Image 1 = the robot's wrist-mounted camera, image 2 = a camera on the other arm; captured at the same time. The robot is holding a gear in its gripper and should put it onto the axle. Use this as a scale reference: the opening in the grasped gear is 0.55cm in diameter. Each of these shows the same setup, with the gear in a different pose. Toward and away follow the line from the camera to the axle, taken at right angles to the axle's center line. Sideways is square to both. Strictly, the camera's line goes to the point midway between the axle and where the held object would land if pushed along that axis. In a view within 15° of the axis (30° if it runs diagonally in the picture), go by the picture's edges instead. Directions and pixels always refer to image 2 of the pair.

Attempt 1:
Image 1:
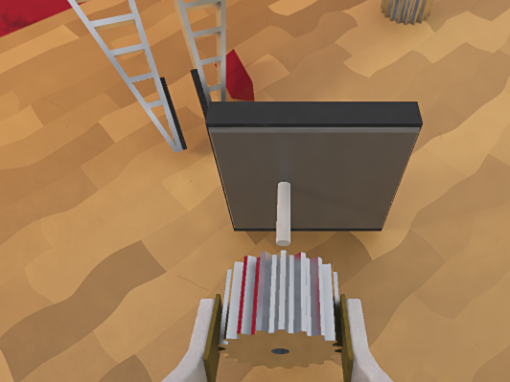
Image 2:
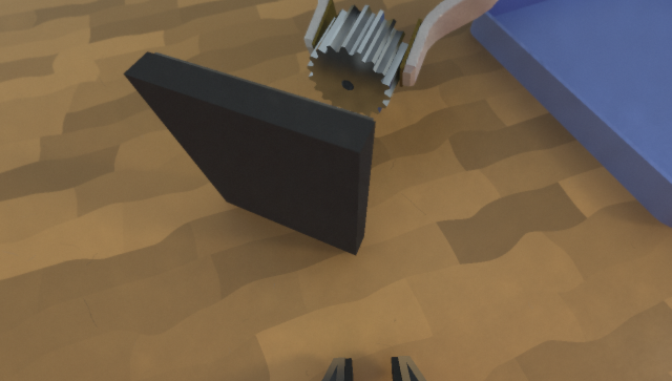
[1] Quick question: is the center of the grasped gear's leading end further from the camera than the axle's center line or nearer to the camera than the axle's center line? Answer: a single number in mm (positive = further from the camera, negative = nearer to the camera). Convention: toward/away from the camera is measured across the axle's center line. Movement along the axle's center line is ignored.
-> -3

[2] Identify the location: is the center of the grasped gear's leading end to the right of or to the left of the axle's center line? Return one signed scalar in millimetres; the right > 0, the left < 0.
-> -1

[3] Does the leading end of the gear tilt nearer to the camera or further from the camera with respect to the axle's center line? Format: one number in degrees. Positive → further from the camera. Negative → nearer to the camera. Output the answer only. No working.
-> 5

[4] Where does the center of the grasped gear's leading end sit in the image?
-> x=347, y=85

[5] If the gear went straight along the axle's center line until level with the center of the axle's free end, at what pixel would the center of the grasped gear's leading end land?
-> x=333, y=108

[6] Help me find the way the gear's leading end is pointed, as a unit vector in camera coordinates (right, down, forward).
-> [-0.40, 0.85, -0.33]

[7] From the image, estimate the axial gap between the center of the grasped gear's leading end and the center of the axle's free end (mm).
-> 14 mm

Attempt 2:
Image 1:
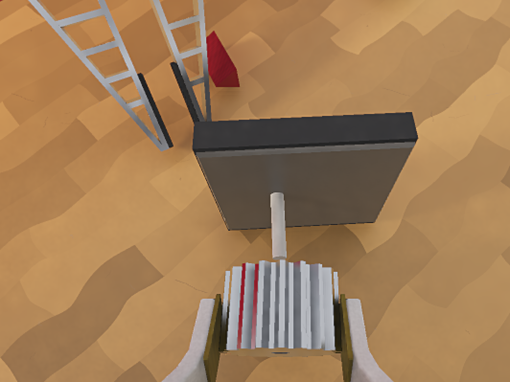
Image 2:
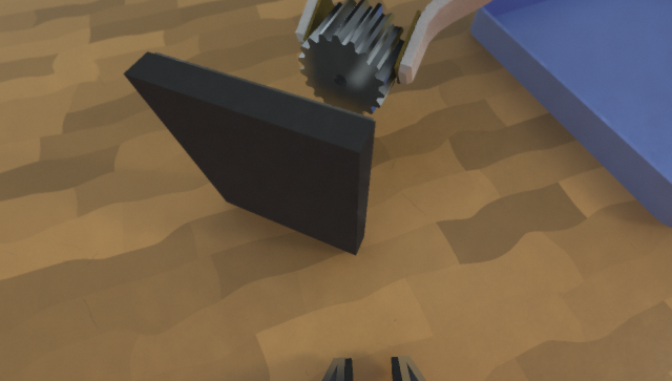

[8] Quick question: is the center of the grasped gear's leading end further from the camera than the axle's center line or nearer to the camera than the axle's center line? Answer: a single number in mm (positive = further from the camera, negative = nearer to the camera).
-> -8

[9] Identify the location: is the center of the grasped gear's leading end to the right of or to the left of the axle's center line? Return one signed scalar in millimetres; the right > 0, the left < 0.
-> -5

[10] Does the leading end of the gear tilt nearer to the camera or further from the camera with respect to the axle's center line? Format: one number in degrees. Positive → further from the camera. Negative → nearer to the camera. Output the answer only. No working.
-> 2

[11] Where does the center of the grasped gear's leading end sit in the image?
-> x=340, y=80

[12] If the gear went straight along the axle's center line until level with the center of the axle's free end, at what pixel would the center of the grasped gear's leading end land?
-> x=331, y=95

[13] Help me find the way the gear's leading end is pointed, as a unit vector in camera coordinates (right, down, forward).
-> [-0.45, 0.80, -0.38]

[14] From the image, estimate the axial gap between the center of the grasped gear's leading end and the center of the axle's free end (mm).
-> 8 mm

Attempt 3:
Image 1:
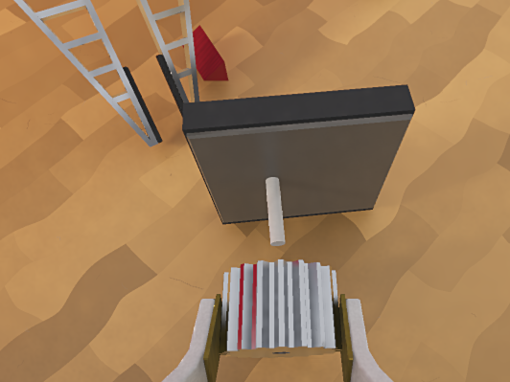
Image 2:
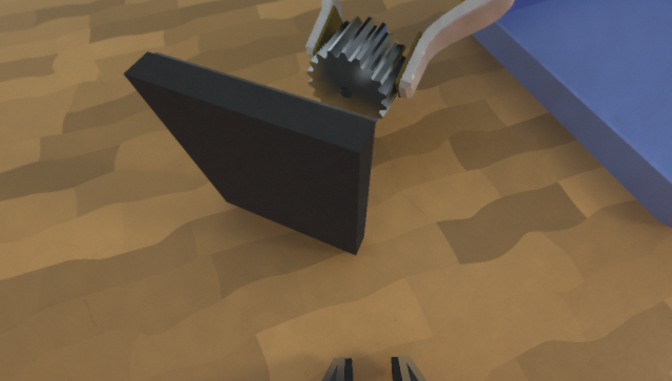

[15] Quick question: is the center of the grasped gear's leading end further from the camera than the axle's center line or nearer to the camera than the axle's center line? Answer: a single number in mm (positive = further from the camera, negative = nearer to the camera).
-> -1

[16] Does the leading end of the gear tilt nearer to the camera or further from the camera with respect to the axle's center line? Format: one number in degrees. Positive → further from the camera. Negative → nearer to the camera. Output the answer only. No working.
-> 2

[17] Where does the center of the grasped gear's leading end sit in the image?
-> x=345, y=92

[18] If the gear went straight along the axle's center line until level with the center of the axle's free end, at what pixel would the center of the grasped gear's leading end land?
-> x=334, y=111

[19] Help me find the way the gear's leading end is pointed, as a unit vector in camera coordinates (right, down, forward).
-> [-0.47, 0.79, -0.39]

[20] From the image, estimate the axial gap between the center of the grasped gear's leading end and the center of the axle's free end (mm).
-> 11 mm

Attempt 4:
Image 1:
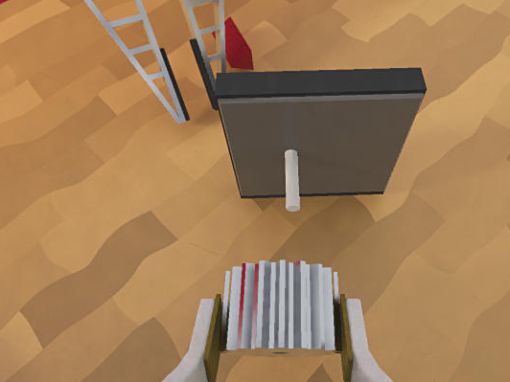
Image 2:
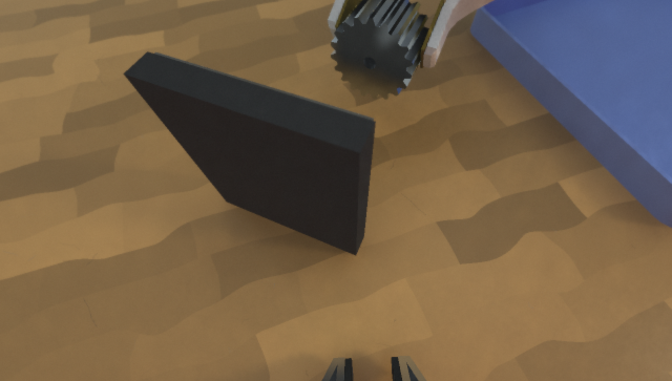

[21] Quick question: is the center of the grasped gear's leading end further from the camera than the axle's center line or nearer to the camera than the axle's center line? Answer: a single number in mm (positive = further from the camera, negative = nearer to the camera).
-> -7

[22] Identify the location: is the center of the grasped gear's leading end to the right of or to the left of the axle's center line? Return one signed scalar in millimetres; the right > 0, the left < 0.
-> 2

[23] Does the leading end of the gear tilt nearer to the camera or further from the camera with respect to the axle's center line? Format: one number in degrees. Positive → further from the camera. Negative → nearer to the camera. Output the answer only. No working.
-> -1

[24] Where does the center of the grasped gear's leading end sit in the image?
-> x=369, y=63

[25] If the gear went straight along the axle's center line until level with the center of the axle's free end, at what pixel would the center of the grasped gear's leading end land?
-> x=344, y=106

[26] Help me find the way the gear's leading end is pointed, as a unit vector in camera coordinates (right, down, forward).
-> [-0.44, 0.79, -0.43]

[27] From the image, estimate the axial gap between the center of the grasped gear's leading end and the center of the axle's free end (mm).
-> 26 mm

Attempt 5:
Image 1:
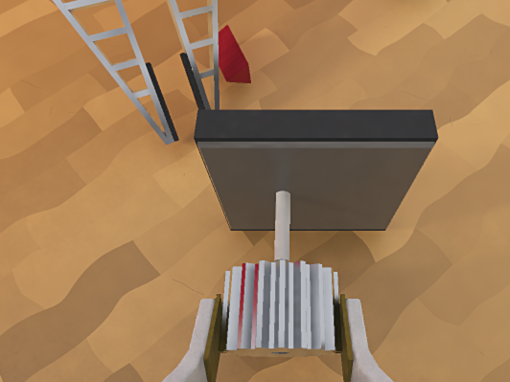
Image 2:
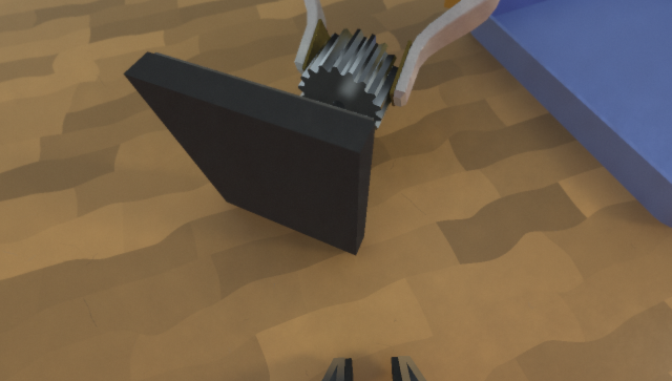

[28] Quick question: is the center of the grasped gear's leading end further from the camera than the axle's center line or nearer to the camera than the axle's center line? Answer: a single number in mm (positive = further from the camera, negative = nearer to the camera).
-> 0

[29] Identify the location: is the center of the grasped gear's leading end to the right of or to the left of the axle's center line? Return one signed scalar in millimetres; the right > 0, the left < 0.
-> 0

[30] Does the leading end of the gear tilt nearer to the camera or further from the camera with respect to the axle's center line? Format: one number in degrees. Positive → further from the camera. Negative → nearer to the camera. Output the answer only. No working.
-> 0

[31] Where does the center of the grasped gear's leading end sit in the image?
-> x=338, y=105

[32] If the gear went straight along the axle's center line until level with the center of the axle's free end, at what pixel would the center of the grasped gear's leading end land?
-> x=334, y=113

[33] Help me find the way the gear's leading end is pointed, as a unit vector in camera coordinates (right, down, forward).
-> [-0.40, 0.82, -0.41]

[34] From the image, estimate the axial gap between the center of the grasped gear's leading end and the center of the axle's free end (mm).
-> 5 mm
